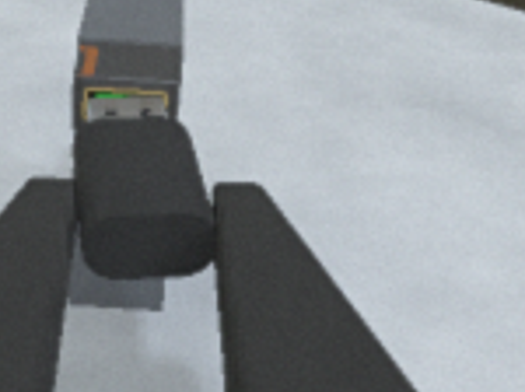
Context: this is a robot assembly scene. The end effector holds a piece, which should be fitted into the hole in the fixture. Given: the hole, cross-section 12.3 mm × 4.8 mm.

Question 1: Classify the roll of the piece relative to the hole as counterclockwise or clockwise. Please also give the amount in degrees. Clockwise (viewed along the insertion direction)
Counterclockwise, 2°
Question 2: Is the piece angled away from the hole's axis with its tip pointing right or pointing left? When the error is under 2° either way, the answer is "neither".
Left
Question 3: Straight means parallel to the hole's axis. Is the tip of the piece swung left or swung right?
It's swung left.
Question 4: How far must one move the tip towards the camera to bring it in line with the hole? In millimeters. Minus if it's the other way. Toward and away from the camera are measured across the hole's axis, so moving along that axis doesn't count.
0
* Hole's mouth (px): [124, 106]
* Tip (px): [125, 109]
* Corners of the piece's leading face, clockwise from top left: [87, 97], [162, 95], [161, 120], [87, 122]
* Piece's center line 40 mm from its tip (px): [150, 247]
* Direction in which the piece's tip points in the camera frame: [-0.09, -0.49, 0.87]
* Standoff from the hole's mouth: 1 mm
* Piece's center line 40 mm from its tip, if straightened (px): [111, 230]
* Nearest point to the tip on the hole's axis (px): [124, 108]
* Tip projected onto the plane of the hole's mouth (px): [125, 106]
